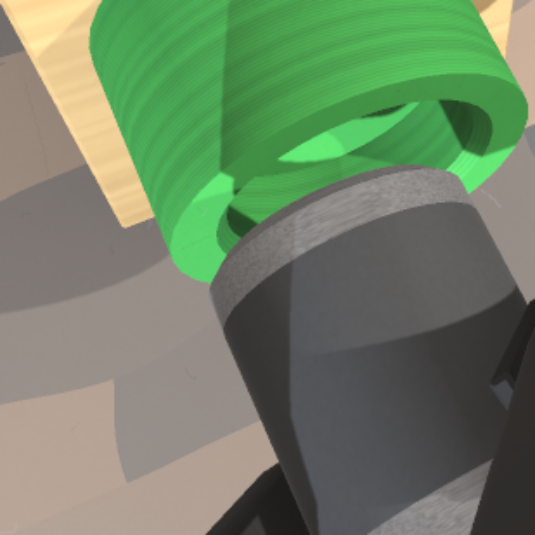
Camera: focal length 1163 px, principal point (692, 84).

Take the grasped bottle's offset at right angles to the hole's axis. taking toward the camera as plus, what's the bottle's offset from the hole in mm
+13 mm
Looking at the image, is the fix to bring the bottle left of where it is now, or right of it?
The fix is to bring it right.
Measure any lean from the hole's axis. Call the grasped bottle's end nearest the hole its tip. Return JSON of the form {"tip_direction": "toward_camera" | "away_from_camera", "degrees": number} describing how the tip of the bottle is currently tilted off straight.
{"tip_direction": "toward_camera", "degrees": 2}
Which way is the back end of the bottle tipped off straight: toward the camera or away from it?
The back end is tipped away from the camera.
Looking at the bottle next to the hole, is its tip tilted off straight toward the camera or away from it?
Its tip is tilted off toward the camera.
